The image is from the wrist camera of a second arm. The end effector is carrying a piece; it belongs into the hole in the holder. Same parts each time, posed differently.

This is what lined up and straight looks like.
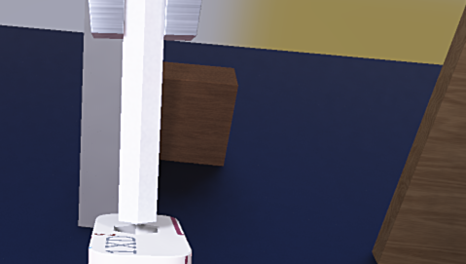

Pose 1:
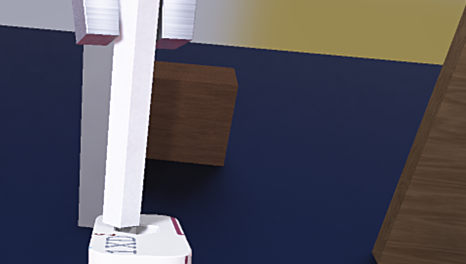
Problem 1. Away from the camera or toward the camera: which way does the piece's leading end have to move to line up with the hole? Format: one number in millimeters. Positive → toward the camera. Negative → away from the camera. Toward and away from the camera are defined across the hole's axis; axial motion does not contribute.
2.7
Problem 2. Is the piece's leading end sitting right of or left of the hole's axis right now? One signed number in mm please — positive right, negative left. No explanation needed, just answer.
-3.2
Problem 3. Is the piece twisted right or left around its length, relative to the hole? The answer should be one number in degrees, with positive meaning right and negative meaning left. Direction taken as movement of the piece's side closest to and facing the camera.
-2
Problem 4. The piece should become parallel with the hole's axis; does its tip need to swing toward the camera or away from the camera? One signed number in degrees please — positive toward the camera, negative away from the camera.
9
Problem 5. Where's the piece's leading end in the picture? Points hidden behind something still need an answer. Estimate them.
[121, 221]
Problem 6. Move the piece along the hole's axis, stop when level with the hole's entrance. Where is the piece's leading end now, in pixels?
[121, 225]
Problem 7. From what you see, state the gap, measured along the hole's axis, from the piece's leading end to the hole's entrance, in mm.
0.7

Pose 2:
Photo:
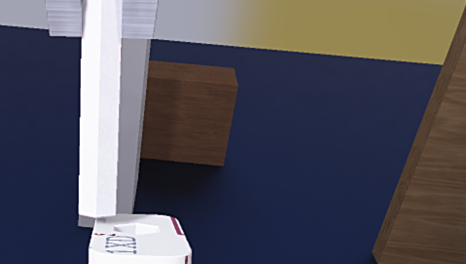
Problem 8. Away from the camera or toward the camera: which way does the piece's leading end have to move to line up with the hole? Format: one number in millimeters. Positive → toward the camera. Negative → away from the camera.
3.7
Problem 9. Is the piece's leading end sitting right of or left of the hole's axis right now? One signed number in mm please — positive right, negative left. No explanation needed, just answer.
-8.0
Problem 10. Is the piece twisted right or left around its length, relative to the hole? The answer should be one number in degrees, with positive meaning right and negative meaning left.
-2
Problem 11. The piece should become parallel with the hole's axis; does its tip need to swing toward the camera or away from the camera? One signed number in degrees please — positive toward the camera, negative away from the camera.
3
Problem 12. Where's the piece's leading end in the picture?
[97, 213]
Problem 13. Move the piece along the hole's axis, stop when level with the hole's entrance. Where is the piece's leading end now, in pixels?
[97, 223]
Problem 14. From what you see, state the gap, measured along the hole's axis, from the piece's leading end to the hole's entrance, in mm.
2.2

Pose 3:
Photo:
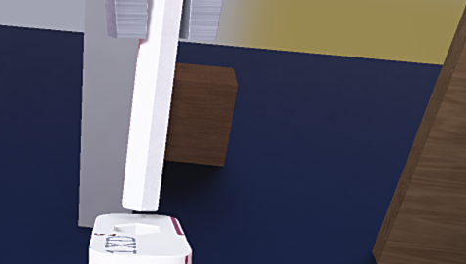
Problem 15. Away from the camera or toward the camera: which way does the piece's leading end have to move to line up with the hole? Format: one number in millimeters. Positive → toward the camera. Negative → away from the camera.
9.0
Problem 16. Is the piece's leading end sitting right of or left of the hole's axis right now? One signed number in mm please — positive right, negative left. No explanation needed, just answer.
0.4
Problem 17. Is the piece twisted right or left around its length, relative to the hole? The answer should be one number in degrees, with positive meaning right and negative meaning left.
3
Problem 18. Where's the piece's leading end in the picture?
[139, 208]
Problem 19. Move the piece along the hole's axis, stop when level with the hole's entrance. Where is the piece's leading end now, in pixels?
[138, 219]
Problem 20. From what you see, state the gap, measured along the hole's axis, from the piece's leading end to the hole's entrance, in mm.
2.6

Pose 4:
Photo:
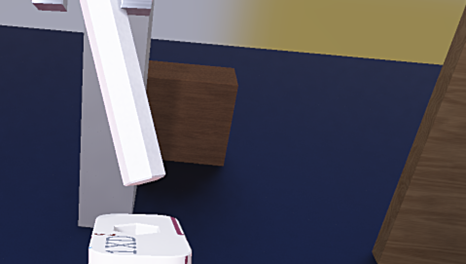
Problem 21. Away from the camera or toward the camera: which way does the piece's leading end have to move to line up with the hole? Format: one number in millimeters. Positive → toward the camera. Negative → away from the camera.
-0.8
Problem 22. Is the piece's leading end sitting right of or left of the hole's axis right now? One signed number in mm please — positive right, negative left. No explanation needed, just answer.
1.3
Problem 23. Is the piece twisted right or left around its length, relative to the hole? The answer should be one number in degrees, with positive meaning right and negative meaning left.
19
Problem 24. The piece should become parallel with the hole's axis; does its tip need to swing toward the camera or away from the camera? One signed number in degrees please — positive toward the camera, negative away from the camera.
-13
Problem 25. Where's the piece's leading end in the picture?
[144, 181]
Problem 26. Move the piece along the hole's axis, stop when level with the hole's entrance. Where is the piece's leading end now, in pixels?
[143, 229]
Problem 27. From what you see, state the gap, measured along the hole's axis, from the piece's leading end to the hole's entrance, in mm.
9.7
